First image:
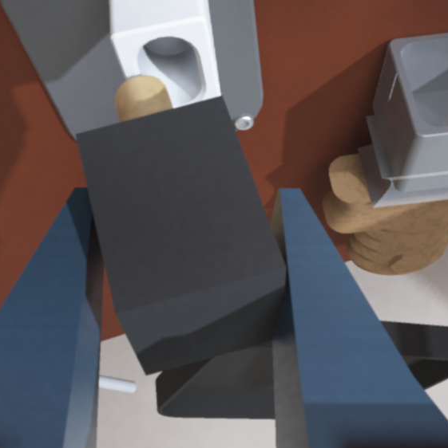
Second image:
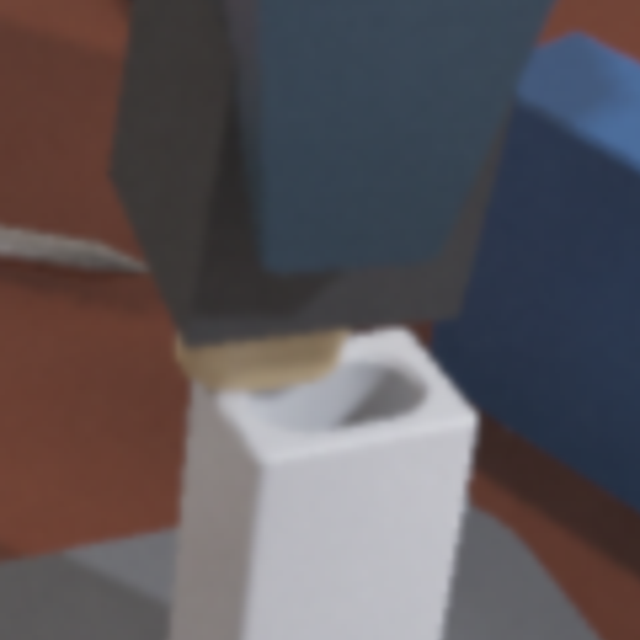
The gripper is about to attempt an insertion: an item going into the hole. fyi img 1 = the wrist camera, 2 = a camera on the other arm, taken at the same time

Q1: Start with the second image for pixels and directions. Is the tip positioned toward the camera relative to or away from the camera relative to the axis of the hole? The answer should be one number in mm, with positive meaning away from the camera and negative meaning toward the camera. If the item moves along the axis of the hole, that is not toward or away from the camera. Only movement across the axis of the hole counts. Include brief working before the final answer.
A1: The second image: tip at (258, 354), hole at (334, 390)
The first image: tip at (143, 106), hole at (170, 76)
Let g be the gap along the axis, d the offset away from the second image's camera, and s the offset to the right in the second image
s ≈ -6.1 mm
In the second image it looks 2.0 mm out along the axis: 0.82 g + 0.57 d + 0.01 s = 2.0
In the first image it looks -4.5 mm across the axis (right is positive): -0.94 d + 0.35 s = -4.5
Solving: g = 0.8 mm, d = 2.5 mm
So: +2.5
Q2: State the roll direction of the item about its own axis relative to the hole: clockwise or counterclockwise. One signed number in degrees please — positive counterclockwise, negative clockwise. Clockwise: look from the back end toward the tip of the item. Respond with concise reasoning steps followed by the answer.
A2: Across its tip, its midline runs from (181, 364) to (334, 345)
Matched to the hole, that would run from (183, 368) to (332, 341)
So it's rolled about 4° clockwise
So: -4
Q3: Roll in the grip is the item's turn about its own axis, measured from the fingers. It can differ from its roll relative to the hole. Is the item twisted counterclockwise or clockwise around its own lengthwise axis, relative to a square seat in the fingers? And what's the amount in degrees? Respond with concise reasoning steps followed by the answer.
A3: Across its tip, its midline runs from (181, 364) to (334, 345)
Square in the fingers, that would run from (179, 358) to (336, 351)
So it's rolled about 6° counterclockwise
So: Counterclockwise, 6°
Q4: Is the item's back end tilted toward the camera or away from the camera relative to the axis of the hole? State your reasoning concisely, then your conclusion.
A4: Tip at (258, 354)
10 mm back along its center line: (277, 258)
If it were straight, that would be at (269, 245)
The difference has a component of 10.4 px toward the camera
At about 7.0 px/mm, that's 10.4 / 7.0 = 1.5 mm
Its back end leans asin(1.5 / 10) = 9° that way, so its tip points away from the camera
So: Toward
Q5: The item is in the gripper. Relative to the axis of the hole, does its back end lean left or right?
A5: Right
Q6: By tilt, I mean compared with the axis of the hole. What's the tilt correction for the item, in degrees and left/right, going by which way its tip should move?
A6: 4° right
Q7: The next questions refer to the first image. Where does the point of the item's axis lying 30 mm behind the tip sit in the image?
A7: (192, 274)
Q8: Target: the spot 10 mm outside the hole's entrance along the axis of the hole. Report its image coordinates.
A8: (175, 130)
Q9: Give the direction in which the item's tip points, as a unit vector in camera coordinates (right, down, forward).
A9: [-0.25, -0.86, 0.45]
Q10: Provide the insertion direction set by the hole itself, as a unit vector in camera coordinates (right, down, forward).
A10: [-0.08, -0.89, 0.45]
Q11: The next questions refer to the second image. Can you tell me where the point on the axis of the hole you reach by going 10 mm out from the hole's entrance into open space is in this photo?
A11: (348, 281)
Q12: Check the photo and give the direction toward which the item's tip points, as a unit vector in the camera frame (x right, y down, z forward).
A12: [-0.10, 0.72, 0.69]
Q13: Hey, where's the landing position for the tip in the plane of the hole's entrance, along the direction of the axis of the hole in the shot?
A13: (257, 363)
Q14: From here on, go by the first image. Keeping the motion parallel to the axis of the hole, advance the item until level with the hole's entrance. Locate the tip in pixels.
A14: (143, 102)
